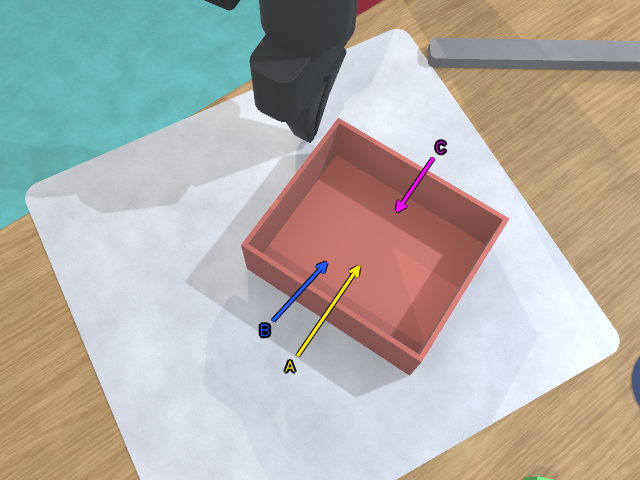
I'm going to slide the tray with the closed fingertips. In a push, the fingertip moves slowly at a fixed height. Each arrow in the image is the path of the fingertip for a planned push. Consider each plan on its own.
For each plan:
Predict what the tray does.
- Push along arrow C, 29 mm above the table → It slides along with almost no turn.
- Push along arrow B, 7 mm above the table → It slides, and turns clockwise by about 10° (seen from above).
